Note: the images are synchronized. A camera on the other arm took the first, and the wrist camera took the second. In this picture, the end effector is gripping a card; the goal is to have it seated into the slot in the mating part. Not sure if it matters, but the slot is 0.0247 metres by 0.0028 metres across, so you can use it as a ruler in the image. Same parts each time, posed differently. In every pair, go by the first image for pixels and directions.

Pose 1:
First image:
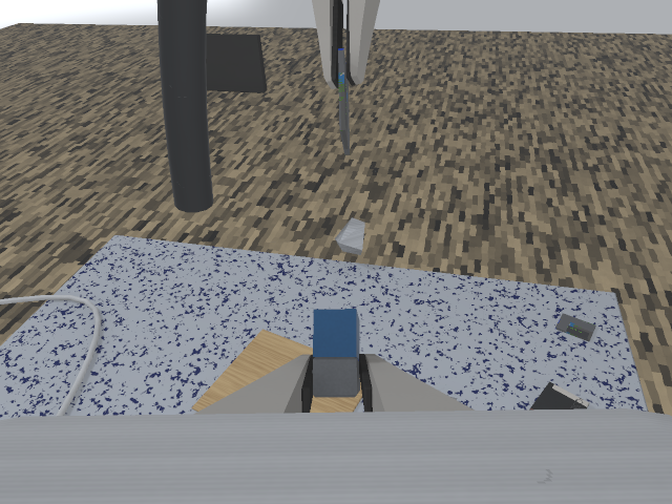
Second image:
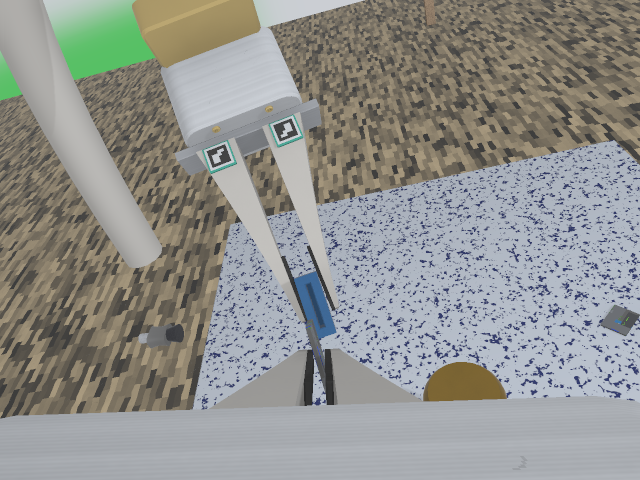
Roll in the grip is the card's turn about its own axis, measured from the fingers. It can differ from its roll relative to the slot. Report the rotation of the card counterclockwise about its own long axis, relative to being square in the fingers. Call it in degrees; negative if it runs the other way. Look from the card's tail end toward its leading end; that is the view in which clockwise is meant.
16

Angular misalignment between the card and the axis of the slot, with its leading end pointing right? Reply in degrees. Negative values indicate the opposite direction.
1

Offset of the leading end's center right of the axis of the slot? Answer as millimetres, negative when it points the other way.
2.1
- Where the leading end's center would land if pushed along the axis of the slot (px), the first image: [344, 318]
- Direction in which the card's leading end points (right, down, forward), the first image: [0.02, 0.98, -0.19]

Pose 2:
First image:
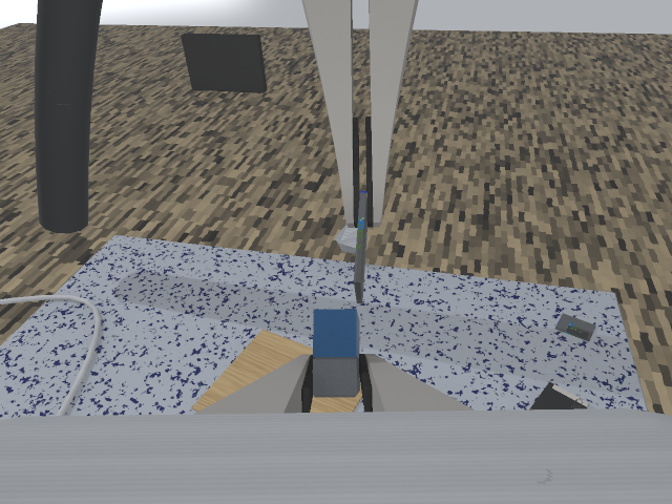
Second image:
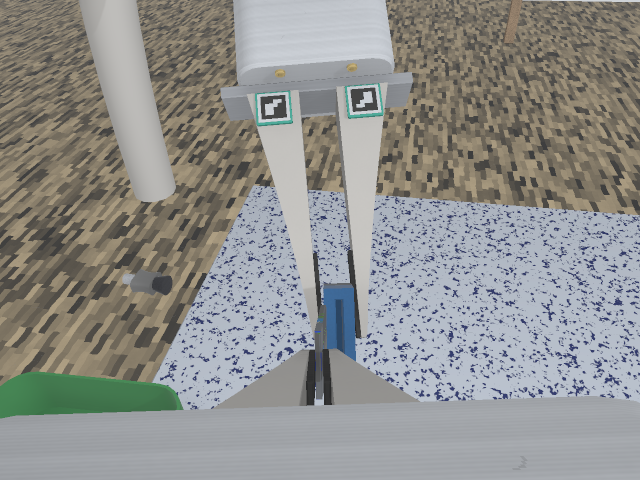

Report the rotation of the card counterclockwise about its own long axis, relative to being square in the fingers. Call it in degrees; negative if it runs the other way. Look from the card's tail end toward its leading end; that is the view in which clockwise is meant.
0

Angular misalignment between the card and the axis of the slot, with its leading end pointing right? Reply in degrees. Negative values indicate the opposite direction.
-4

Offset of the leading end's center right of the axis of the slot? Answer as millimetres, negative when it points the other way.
6.5
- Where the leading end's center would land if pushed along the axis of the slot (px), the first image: [358, 315]
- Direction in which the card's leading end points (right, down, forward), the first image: [-0.08, 0.93, -0.36]
